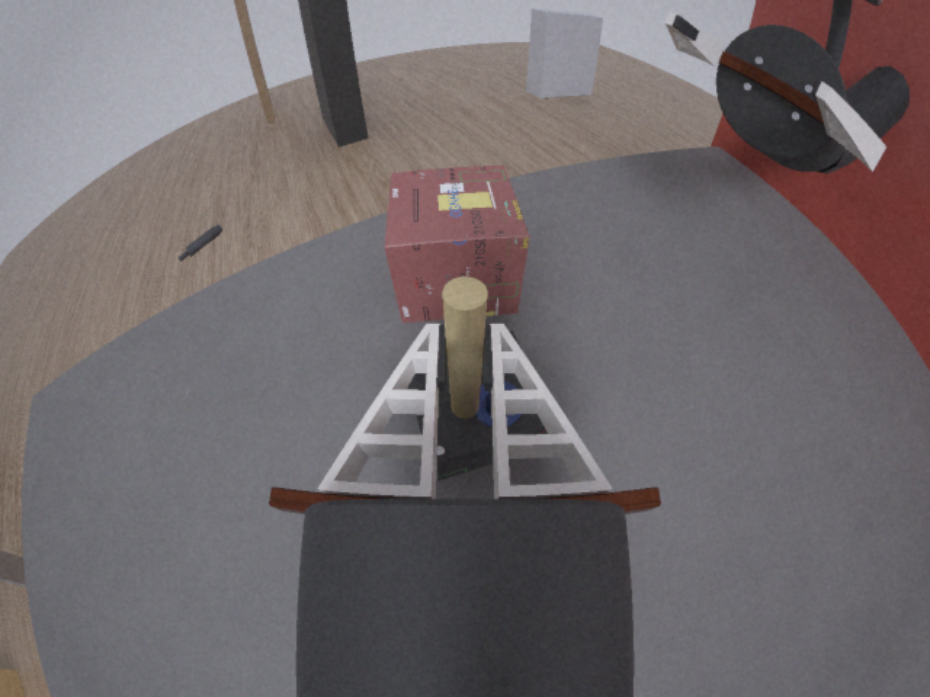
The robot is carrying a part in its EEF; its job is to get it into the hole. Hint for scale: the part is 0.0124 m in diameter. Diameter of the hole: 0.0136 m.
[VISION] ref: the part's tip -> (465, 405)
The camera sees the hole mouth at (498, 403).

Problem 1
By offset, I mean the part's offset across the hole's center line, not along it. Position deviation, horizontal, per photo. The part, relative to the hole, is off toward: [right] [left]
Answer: Left
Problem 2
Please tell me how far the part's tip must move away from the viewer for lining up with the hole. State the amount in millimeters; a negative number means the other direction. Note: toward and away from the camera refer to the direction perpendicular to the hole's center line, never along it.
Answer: 3
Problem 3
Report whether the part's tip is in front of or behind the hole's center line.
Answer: in front
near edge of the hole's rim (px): (498, 416)
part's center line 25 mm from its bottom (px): (465, 379)
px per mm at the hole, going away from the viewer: 2.0
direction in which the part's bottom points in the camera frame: [0.00, 0.54, 0.84]
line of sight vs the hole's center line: 24.8°
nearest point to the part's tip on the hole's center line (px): (498, 401)
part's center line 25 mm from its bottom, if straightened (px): (464, 379)
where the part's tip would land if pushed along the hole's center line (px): (465, 407)
